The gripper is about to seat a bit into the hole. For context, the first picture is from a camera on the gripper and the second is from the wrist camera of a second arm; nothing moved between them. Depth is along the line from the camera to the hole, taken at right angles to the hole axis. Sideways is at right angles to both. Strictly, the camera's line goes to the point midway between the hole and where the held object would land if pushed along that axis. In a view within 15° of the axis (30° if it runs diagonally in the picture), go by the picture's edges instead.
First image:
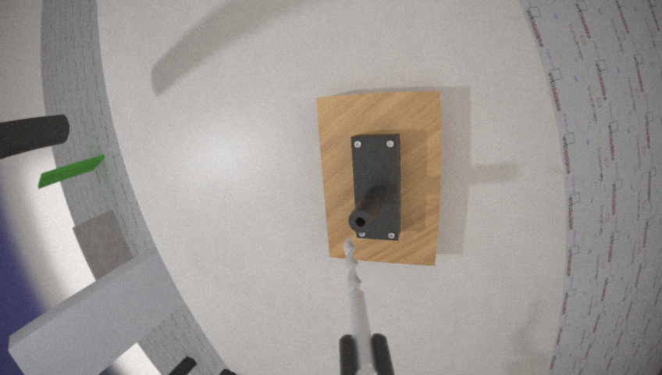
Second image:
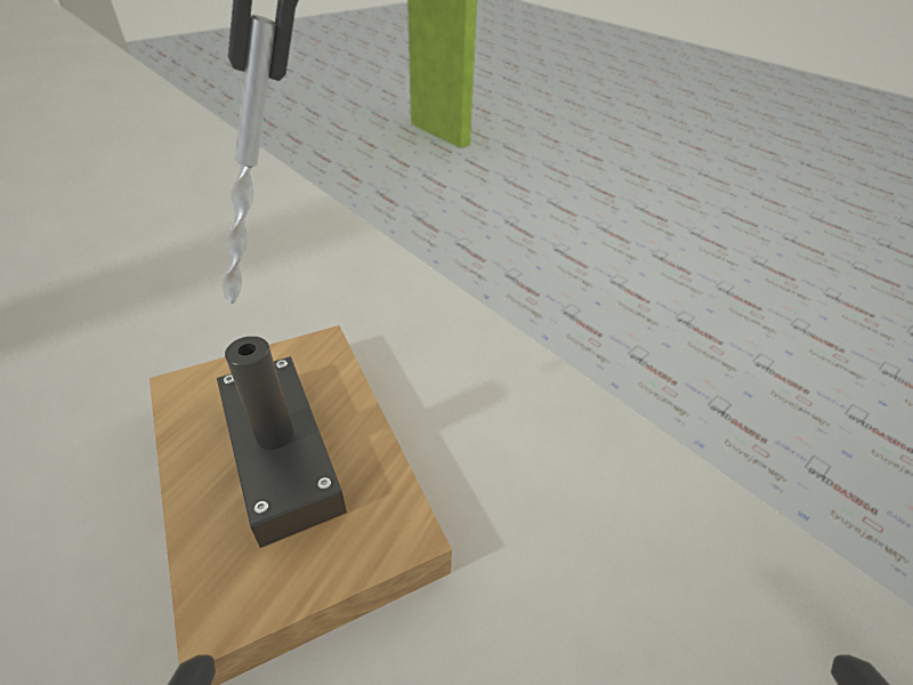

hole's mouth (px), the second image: (246, 349)
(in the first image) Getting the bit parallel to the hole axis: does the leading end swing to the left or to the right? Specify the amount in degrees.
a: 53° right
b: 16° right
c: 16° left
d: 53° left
b
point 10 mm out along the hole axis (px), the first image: (356, 229)
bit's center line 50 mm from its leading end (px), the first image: (356, 300)
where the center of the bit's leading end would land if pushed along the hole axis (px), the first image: (360, 223)
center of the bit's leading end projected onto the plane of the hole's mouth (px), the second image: (247, 351)
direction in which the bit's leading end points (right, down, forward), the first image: [0.00, -0.25, 0.97]
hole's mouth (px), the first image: (360, 222)
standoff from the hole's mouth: 24.6 mm
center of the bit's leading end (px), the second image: (229, 298)
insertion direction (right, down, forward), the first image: [0.33, -0.29, 0.90]
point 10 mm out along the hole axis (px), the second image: (240, 329)
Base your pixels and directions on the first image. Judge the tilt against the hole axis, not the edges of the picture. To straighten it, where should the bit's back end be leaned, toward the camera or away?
It should be leaned away from the camera.
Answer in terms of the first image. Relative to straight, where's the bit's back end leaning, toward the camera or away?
It's leaning toward the camera.
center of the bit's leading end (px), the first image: (349, 242)
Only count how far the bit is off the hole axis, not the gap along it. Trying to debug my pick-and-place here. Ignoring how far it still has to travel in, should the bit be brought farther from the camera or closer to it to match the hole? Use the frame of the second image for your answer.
Farther
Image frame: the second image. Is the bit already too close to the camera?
Yes
